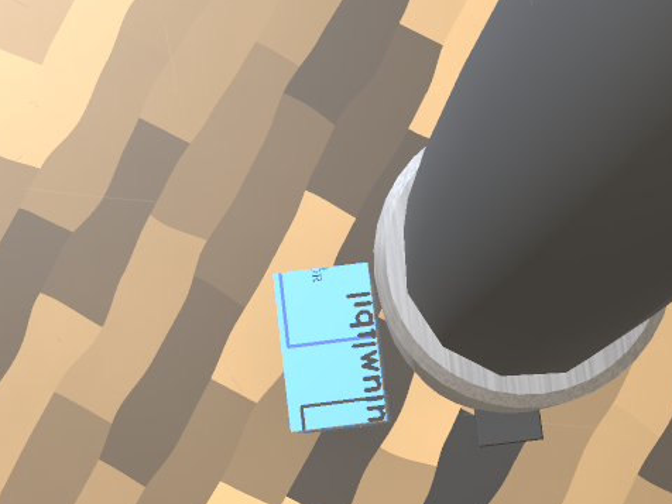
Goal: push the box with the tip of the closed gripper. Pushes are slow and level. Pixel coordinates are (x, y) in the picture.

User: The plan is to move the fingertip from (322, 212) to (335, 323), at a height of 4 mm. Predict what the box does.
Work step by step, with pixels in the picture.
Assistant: In the picture, it goes mostly down.
The center of mass is at (335, 352). Projected to the push's height, it's at (339, 357).
The push's line passes through the center of mass.
Pushing down, through the center of mass, slides it with almost no turn.
Answer: It slides along with almost no turn.
